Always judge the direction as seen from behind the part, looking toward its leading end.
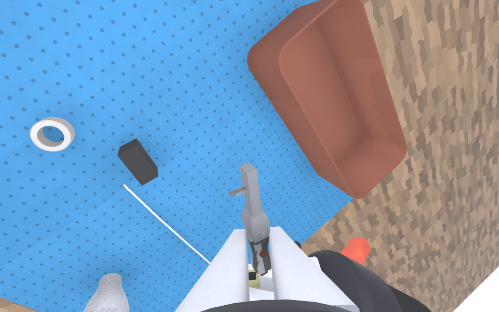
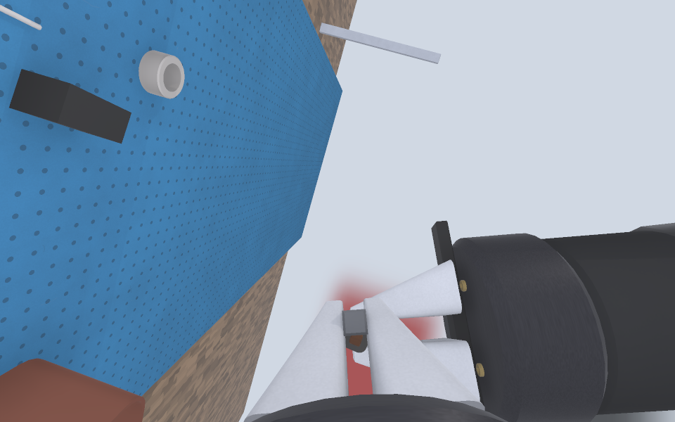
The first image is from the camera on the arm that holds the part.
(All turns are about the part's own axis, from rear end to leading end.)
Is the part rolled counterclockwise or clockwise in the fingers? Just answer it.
Counterclockwise
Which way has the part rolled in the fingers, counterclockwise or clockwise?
Counterclockwise
